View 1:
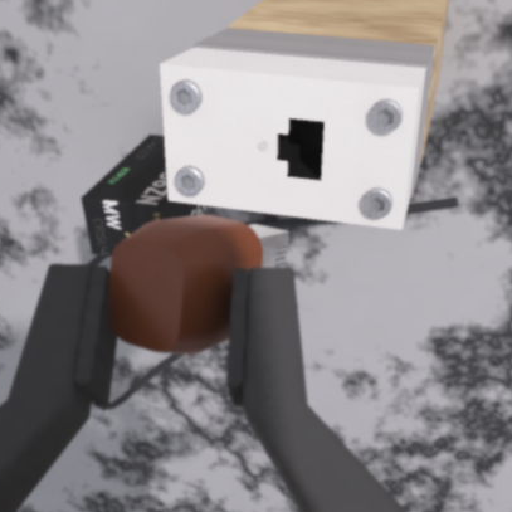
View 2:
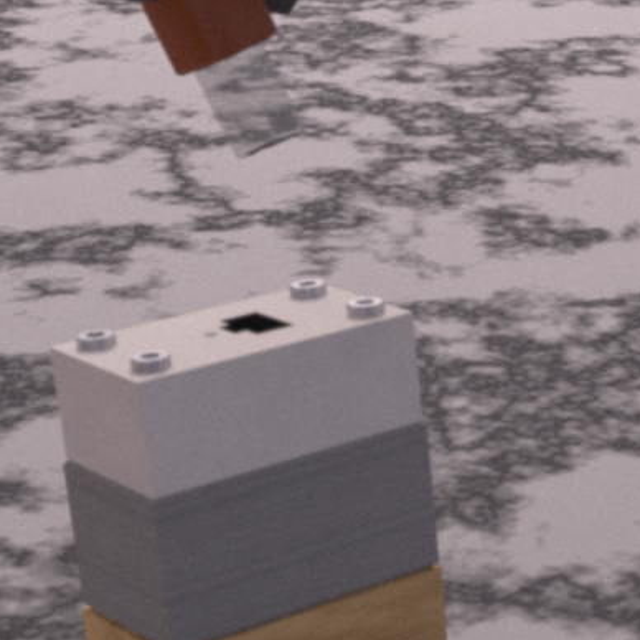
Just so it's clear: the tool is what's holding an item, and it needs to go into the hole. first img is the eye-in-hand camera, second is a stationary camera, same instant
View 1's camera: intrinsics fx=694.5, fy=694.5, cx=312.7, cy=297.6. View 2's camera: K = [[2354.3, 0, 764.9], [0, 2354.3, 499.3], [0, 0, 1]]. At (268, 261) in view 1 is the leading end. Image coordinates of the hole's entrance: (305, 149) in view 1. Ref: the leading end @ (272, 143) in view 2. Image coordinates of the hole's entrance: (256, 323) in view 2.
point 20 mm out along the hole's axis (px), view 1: (280, 183)
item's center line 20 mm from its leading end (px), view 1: (201, 280)
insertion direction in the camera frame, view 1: [0.20, -0.48, 0.85]
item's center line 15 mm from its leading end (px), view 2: (228, 55)
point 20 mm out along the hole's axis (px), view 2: (243, 204)
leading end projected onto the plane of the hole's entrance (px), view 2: (293, 332)
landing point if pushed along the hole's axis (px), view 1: (307, 196)

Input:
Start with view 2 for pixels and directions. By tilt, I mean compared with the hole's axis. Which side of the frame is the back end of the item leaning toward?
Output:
Left

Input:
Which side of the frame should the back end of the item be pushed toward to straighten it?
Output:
Right

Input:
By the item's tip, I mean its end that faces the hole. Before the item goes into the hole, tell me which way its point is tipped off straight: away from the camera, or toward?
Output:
Toward

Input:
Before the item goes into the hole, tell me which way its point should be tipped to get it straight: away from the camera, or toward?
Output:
Away

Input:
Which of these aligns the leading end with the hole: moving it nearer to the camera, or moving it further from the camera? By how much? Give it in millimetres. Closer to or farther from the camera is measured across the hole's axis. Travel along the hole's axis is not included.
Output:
further, 8.0 mm

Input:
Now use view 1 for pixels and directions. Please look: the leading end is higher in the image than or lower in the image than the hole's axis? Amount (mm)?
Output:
lower, 9.8 mm
